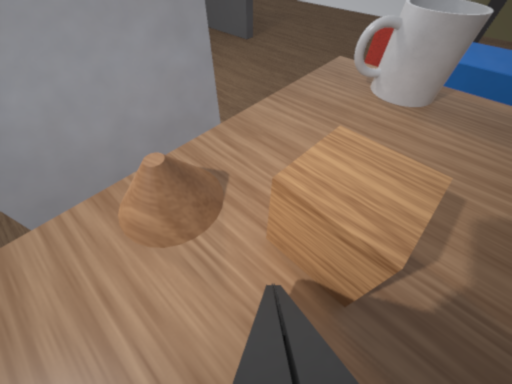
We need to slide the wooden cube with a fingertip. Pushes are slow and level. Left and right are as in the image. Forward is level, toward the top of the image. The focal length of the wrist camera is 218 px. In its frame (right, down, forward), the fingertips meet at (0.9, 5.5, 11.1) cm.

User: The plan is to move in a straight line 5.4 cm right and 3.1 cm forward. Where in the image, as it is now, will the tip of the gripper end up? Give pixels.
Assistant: (360, 244)

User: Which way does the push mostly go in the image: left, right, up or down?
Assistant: right

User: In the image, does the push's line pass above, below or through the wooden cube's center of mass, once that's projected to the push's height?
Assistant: Below it

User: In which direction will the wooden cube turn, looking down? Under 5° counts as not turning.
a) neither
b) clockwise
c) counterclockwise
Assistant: c
